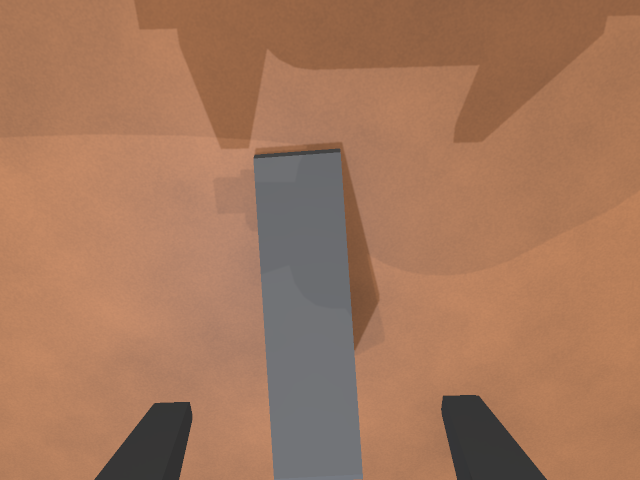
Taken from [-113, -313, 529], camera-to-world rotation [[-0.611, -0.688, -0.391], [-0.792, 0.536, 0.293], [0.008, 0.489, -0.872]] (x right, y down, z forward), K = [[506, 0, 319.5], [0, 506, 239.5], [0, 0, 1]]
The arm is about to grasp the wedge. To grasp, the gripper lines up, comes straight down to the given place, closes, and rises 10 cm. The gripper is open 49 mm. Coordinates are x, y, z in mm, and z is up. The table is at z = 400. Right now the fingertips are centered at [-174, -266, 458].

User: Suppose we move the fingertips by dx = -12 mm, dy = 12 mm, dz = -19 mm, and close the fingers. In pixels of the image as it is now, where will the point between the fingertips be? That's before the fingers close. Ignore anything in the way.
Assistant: [306, 395]

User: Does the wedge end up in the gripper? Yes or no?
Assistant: No
